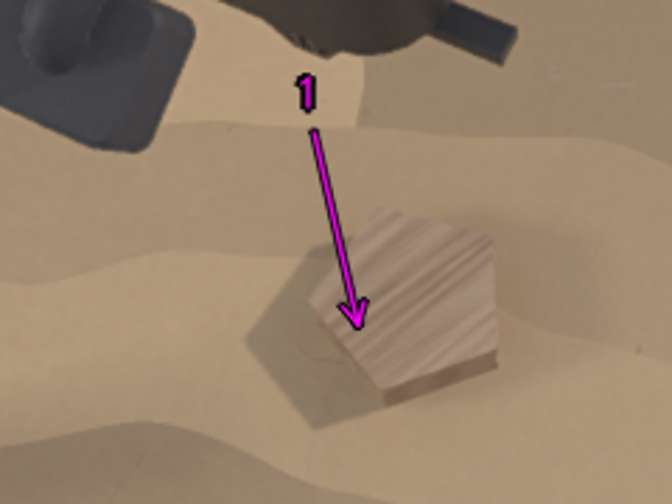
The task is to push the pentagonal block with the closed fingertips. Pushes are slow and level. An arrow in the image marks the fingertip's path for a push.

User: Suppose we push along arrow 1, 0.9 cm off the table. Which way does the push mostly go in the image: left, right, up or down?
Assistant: down

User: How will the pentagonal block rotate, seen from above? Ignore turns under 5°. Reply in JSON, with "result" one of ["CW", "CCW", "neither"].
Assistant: {"result": "CCW"}
